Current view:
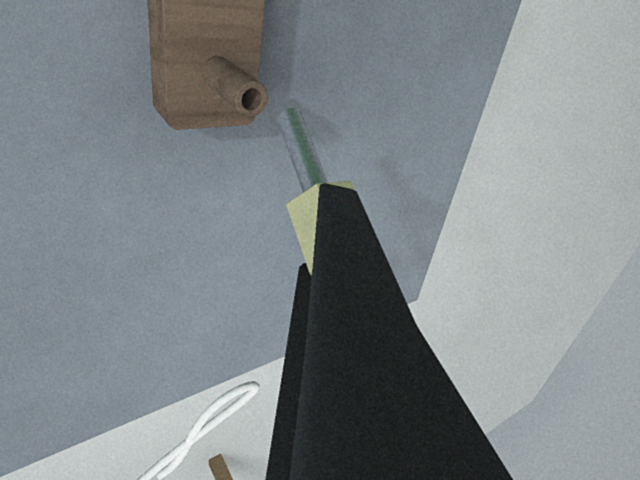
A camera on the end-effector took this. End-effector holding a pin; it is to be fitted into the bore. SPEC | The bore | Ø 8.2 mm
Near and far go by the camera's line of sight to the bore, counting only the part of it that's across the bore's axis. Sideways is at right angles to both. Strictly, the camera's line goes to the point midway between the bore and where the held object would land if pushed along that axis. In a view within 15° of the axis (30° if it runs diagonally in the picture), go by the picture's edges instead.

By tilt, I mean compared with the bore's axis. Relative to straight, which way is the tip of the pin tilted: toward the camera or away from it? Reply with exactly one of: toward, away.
toward
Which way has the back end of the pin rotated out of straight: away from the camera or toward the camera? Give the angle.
Away from the camera, 13°
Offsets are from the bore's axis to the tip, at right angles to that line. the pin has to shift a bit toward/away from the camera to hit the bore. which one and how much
away, 5.3 mm
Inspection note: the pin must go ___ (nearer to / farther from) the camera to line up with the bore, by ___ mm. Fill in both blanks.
Farther from, 5.3 mm
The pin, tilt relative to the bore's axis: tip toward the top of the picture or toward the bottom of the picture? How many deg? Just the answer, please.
27° up
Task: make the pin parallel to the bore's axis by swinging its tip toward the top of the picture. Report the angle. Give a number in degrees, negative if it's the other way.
-27
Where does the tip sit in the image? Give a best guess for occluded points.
(289, 116)
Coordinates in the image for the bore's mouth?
(252, 99)
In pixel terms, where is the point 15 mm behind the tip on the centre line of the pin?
(304, 156)
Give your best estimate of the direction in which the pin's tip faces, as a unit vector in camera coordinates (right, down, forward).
[-0.32, -0.89, 0.32]
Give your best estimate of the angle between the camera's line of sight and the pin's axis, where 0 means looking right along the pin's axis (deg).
55
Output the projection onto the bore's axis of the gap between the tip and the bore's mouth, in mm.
30.5
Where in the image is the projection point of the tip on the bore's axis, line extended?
(294, 132)
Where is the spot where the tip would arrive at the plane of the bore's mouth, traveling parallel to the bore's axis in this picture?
(246, 85)
